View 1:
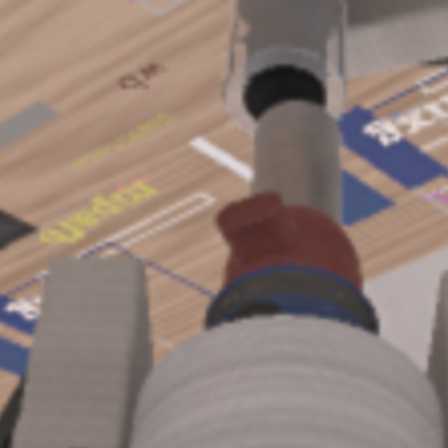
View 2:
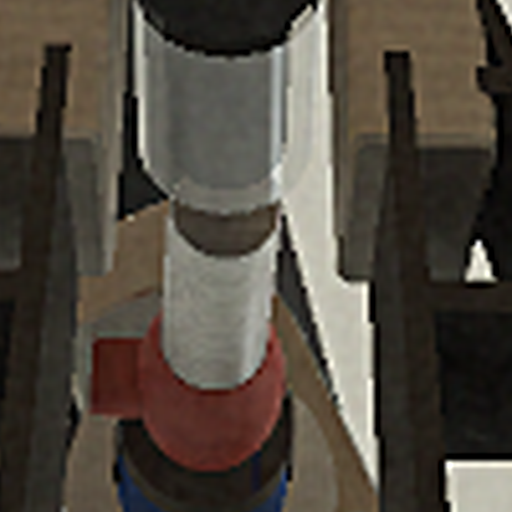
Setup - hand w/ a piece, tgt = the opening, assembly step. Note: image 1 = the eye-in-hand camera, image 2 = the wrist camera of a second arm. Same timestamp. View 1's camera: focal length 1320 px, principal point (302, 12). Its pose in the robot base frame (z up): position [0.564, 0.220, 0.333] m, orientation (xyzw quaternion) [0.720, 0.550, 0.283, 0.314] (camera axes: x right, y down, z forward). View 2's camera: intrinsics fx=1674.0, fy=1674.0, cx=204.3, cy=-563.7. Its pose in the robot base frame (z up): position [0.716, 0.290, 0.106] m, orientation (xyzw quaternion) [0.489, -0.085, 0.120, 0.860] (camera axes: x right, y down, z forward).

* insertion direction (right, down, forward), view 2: [0.00, -0.86, -0.51]
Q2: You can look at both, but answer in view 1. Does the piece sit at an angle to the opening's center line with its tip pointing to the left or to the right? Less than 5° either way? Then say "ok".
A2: ok
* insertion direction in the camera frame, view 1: [0.02, -0.58, 0.82]
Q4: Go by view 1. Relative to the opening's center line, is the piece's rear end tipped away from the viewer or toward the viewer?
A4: toward
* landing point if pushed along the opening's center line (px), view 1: (298, 94)
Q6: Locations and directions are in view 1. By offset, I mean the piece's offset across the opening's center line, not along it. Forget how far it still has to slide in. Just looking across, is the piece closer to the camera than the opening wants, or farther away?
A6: closer
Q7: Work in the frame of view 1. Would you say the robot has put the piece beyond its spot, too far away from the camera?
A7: No
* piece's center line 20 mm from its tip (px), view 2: (213, 341)
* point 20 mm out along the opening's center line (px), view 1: (279, 209)
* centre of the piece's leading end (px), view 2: (224, 209)
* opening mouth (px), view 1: (285, 98)
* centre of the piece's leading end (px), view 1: (297, 133)
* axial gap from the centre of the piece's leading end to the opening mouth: 7.7 mm
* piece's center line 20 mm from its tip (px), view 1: (294, 246)
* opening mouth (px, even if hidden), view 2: (225, 136)
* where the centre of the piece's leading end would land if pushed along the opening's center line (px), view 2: (225, 155)
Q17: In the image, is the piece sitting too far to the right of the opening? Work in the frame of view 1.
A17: Yes
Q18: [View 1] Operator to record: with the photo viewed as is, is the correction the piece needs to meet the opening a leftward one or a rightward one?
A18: Leftward
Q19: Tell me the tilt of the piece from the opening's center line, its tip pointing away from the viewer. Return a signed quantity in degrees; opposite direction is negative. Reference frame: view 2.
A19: 1
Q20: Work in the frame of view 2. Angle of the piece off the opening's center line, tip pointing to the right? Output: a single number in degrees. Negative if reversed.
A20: 3
